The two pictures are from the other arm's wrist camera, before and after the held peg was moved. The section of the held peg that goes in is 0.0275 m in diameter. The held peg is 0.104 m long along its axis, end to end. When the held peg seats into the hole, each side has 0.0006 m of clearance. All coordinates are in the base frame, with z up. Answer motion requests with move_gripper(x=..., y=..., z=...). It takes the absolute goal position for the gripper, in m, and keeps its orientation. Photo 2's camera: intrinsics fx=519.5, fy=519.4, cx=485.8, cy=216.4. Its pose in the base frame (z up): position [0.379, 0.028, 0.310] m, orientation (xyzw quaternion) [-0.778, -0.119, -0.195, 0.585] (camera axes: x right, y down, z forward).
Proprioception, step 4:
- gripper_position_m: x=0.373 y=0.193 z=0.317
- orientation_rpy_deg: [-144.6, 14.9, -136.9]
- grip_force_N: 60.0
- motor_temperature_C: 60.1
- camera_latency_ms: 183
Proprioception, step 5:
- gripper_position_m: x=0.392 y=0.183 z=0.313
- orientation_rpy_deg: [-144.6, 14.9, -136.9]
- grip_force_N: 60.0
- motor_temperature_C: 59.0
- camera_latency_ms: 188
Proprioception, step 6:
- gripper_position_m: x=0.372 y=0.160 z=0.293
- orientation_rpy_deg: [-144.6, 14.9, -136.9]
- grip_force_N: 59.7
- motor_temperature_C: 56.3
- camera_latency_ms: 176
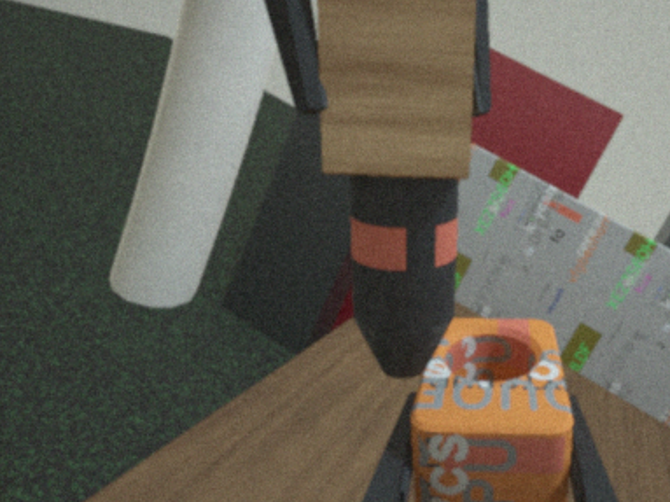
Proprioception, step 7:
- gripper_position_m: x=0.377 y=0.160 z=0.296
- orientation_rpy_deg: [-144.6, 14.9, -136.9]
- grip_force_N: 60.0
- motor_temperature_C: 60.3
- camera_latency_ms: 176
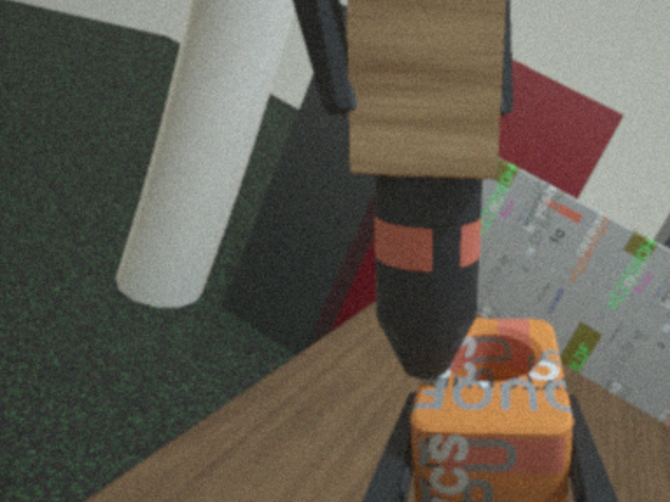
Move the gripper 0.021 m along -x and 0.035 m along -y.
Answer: move_gripper(x=0.356, y=0.125, z=0.296)
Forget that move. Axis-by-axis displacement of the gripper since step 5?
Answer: x=-0.015 y=-0.023 z=-0.017
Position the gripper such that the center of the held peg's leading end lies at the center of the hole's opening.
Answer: move_gripper(x=0.395, y=0.173, z=0.301)
